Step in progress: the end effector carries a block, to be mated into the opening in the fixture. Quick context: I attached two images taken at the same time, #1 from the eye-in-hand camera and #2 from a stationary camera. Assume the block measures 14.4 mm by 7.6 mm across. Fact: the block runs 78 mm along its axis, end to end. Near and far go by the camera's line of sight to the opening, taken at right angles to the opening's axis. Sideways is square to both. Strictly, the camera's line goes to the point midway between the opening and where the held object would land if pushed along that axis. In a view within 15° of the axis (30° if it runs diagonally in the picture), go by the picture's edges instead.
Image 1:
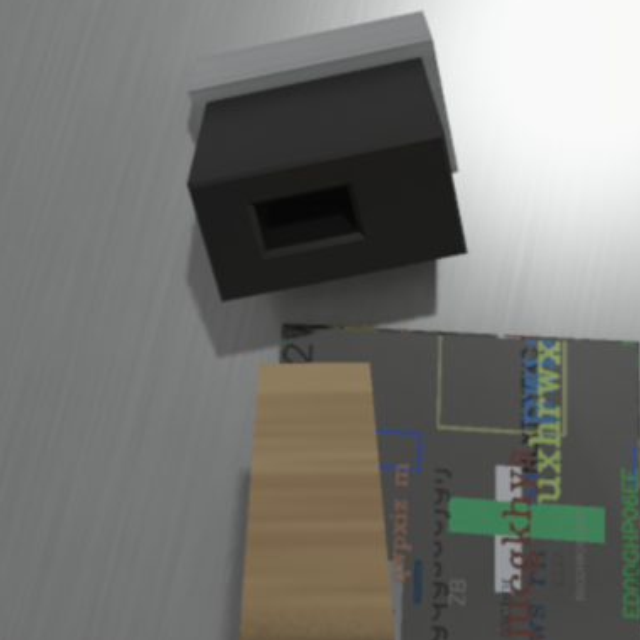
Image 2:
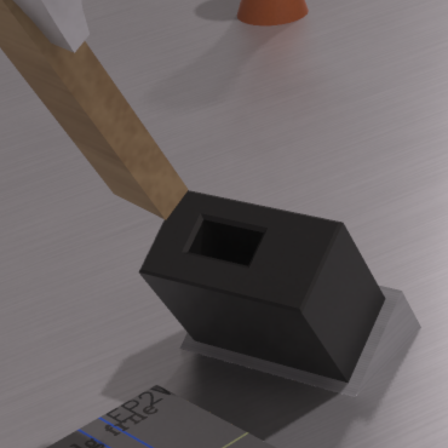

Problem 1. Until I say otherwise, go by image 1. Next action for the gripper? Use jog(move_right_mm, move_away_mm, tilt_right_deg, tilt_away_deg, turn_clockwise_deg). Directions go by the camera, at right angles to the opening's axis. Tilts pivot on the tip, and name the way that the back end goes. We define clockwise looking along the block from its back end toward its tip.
jog(-1.0, -7.4, 0, 0, -13)
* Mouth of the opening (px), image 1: [306, 221]
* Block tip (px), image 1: [314, 386]
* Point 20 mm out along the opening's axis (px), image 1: [306, 289]
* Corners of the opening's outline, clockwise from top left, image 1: [253, 207], [348, 188], [359, 234], [265, 253]
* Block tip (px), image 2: [151, 192]
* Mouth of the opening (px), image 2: [224, 240]
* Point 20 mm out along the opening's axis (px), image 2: [190, 192]
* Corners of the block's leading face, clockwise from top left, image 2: [136, 164], [188, 190], [166, 220], [114, 194]
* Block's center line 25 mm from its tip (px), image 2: [99, 122]
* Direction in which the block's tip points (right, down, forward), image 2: [0.44, 0.42, 0.79]
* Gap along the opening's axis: 32 mm
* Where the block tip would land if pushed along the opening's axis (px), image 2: [207, 269]
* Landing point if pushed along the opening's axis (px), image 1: [312, 262]
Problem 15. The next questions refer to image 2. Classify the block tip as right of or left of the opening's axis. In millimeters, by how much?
6 mm left
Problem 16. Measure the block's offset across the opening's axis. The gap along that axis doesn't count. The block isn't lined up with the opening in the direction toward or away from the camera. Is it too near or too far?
Too near
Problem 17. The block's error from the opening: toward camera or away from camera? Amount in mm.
Toward camera, 4 mm.
